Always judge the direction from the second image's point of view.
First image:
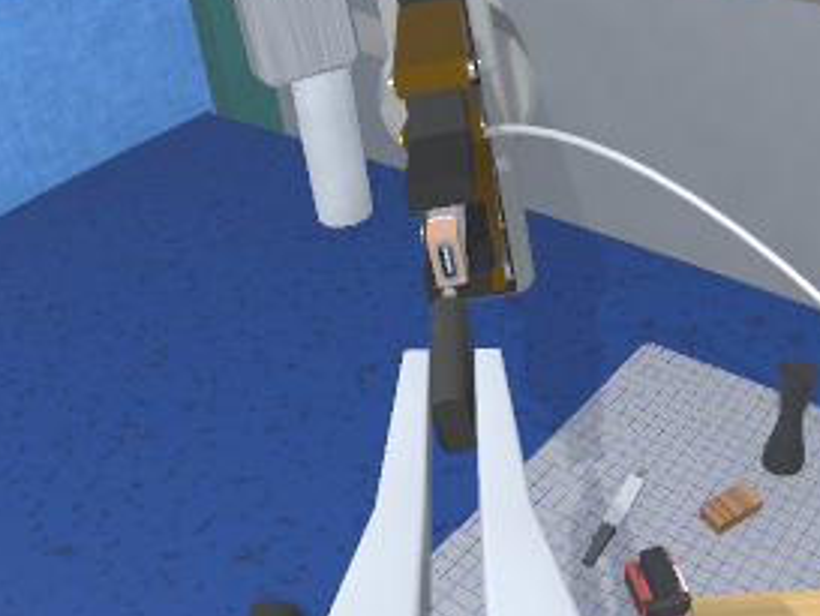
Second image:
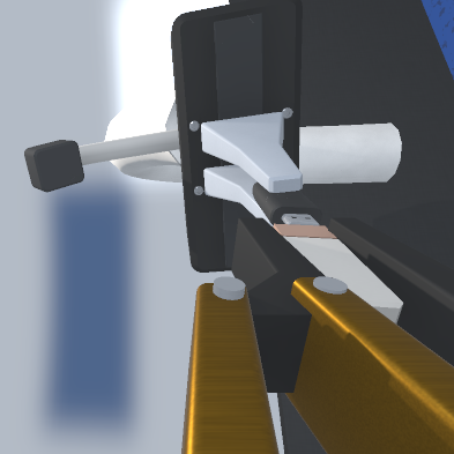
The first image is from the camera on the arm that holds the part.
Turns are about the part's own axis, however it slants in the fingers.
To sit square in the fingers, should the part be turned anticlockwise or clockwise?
anticlockwise
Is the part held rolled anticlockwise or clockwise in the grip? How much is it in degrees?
clockwise, 9°
